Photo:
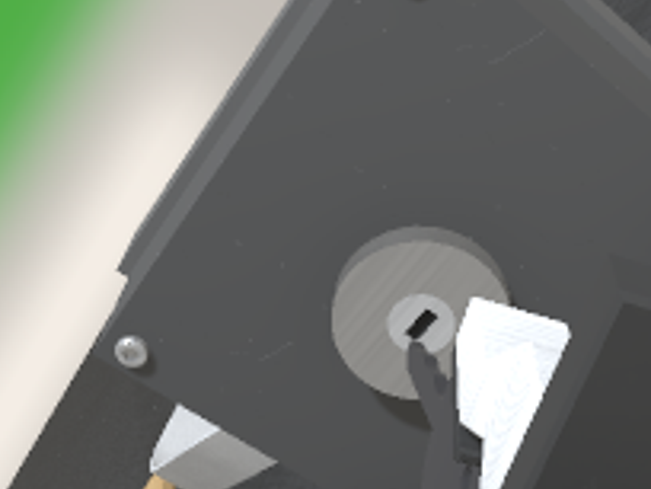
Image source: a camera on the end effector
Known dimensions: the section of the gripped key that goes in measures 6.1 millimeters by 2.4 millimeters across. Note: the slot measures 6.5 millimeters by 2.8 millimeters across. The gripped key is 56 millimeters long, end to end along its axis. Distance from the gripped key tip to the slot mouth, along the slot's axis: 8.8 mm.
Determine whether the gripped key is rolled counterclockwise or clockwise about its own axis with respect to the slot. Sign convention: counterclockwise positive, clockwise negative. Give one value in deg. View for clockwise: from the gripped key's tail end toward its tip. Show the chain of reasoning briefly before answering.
Across its tip, its midline runs from (408, 345) to (421, 348)
Matched to the slot, that would run from (409, 342) to (420, 350)
So it's rolled about 20° counterclockwise
So: 20

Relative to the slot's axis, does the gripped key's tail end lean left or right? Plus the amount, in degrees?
10° right

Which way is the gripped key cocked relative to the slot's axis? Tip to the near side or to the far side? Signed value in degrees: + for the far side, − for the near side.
11

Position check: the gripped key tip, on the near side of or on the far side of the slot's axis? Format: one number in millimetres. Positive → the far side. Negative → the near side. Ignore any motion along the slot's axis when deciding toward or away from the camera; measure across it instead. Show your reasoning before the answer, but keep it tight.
Tip at (415, 346), slot at (421, 324)
Gap along the axis ≈ 8.8 mm
Pushed straight in, it lands at (415, 320)
Its miss has a component of 4.0 px to the near side
Scale that way ≈ 4.97 px/mm
Offset = 4.0 / 4.97 = 0.8 mm
So: -0.8
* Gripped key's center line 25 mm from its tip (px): (441, 403)
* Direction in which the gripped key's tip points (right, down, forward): [-0.18, -0.46, 0.87]
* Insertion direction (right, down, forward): [-0.01, -0.63, 0.78]
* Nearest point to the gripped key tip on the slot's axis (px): (421, 350)
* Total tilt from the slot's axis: 15°
